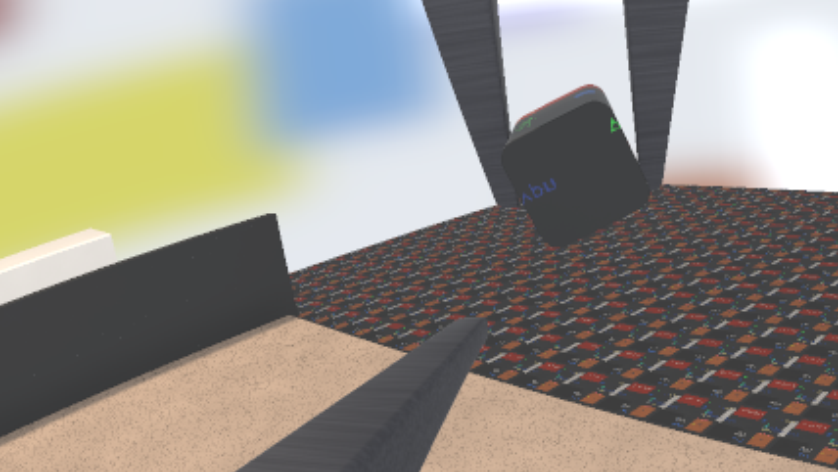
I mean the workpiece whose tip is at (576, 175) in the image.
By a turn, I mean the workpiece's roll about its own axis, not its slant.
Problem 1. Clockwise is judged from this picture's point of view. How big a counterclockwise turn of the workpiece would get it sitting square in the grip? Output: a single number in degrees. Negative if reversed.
-20
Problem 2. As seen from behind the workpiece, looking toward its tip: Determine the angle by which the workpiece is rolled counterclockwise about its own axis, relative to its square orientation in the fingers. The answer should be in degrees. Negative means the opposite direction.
-20
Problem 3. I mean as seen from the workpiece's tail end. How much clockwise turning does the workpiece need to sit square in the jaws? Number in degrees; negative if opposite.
-20
